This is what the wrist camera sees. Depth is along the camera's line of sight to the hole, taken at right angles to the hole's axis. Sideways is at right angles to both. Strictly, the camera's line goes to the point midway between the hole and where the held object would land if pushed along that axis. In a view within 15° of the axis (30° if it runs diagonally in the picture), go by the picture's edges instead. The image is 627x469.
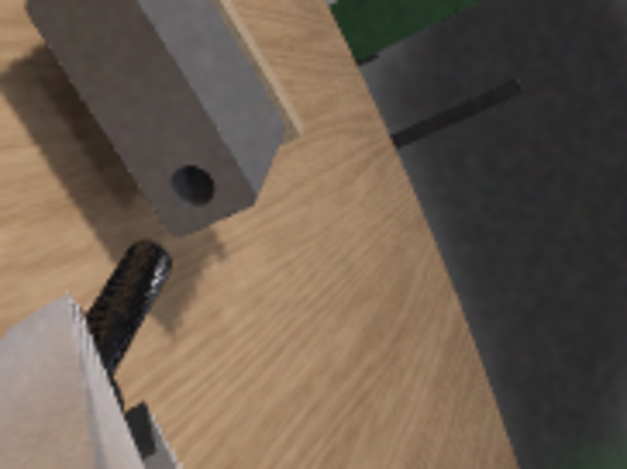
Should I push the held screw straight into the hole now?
Yes. It's lined up and straight, so slide it straight in.

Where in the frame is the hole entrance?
[192, 186]

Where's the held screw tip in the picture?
[149, 260]

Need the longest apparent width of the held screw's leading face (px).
47

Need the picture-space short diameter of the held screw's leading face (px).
39

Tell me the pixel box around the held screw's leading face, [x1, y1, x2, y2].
[127, 239, 172, 280]

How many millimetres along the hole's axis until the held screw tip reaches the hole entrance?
37 mm

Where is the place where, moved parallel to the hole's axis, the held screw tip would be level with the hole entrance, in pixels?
[193, 186]
